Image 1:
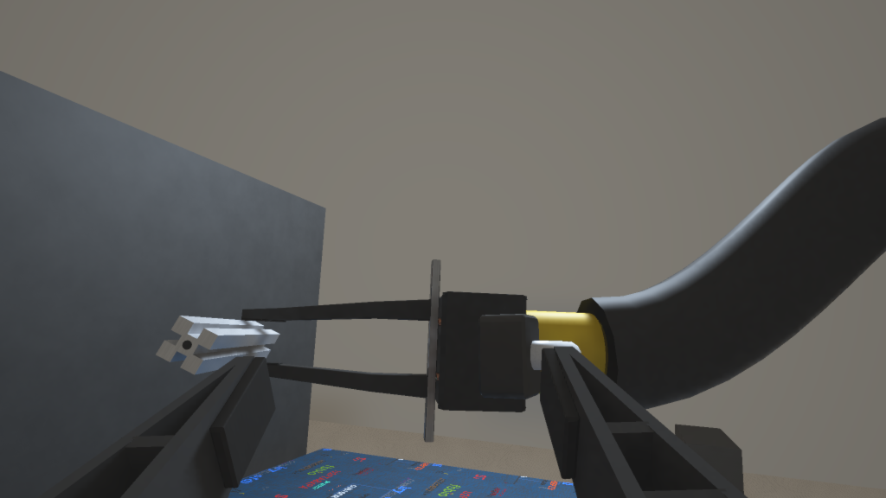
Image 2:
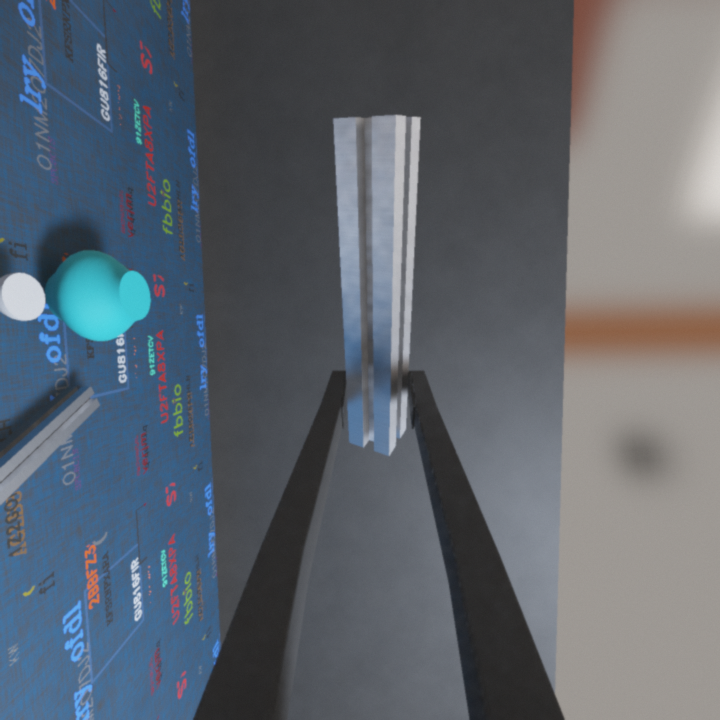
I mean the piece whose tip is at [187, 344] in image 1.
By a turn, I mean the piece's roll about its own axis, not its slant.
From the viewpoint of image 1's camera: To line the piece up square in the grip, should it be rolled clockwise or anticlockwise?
anticlockwise
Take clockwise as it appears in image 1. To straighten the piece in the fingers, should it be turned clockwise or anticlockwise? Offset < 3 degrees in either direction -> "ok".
anticlockwise
